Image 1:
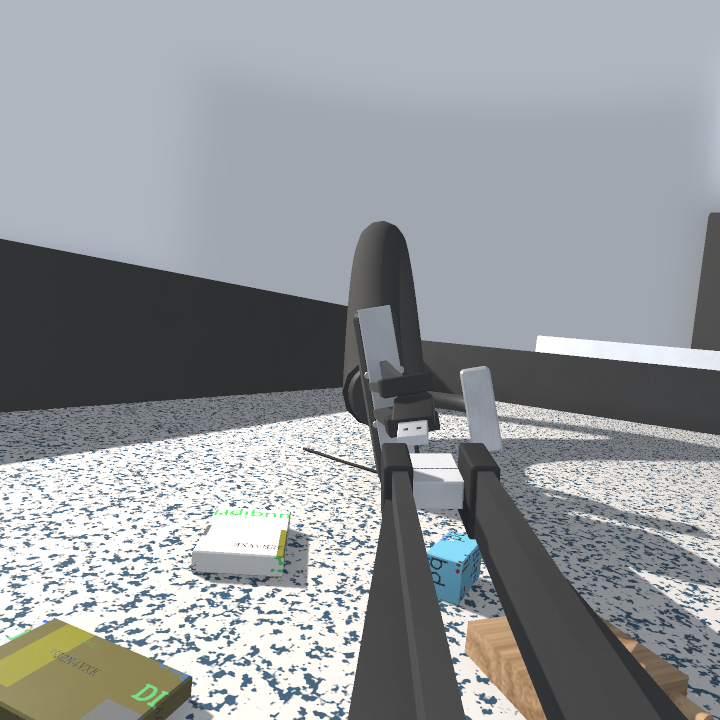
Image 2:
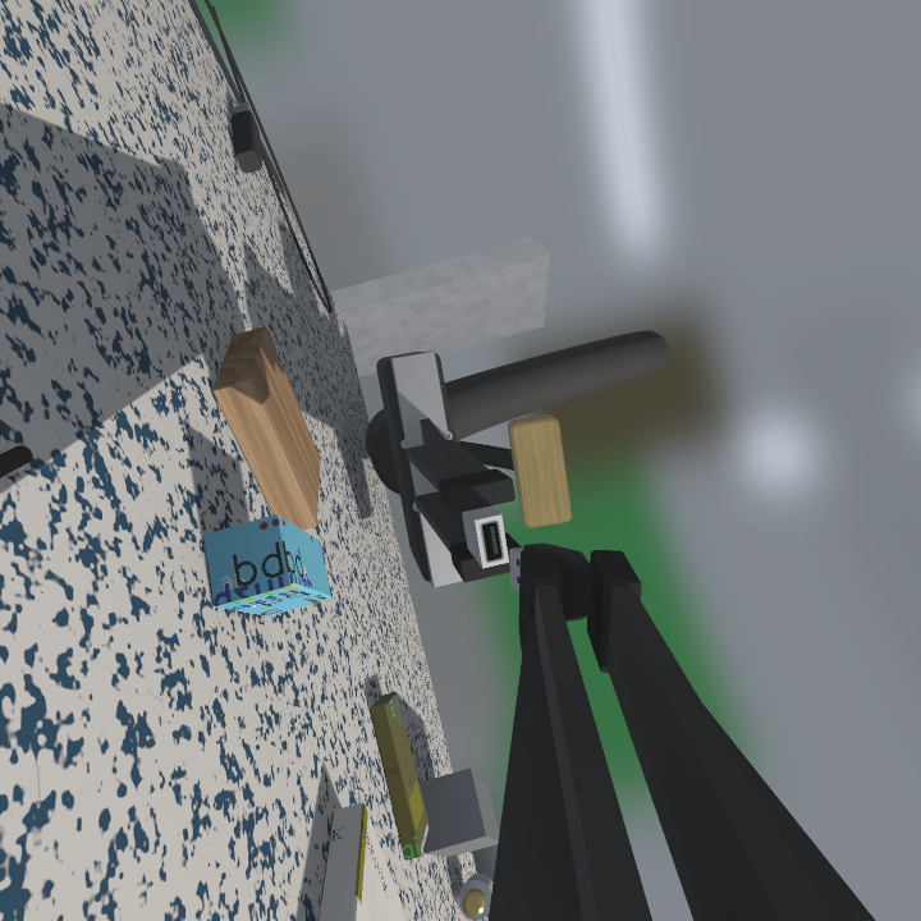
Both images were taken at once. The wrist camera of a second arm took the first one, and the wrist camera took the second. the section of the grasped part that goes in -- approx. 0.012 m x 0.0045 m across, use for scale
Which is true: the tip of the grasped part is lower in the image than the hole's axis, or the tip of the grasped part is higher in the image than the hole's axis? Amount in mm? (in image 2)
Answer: lower, 3 mm

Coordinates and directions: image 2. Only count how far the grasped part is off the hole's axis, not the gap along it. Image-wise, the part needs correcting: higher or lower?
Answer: Higher

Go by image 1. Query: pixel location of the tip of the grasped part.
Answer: (412, 440)

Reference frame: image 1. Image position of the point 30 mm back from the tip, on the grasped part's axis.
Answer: (414, 405)

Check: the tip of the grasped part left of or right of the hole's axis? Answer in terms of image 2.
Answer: right

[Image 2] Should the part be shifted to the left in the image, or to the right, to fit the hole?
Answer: It should be shifted to the left.

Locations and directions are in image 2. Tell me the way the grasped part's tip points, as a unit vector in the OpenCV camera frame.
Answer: [-0.37, 0.00, 0.93]

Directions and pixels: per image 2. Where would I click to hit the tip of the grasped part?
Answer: (516, 567)

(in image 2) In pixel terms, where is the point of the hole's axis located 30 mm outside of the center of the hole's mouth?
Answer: (518, 570)

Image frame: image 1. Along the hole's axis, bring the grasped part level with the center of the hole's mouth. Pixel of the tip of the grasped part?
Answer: (418, 460)

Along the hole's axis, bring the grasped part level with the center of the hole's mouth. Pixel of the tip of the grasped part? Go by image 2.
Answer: (499, 549)

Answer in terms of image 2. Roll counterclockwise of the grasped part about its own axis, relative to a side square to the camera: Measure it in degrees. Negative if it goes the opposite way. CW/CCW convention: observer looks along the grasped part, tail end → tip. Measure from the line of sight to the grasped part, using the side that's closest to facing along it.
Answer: 22

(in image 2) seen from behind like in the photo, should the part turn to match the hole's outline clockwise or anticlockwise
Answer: anticlockwise

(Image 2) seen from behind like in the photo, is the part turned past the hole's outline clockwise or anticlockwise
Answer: clockwise

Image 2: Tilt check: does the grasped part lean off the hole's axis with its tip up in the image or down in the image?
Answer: down

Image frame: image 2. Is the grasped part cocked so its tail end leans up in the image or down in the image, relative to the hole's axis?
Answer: up

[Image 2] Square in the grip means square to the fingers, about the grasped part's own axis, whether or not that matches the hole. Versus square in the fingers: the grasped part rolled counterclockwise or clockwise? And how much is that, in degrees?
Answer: counterclockwise, 3°

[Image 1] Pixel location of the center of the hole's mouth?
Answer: (427, 465)

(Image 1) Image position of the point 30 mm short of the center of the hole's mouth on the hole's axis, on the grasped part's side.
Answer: (417, 437)

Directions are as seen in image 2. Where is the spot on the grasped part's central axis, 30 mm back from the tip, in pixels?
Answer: (567, 585)

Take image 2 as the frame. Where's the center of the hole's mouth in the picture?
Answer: (492, 541)

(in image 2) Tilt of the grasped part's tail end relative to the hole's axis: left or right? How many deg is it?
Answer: right, 10°

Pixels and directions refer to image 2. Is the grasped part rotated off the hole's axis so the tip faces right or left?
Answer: left

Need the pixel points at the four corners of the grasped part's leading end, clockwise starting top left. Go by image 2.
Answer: (509, 548), (522, 547), (523, 586), (510, 588)
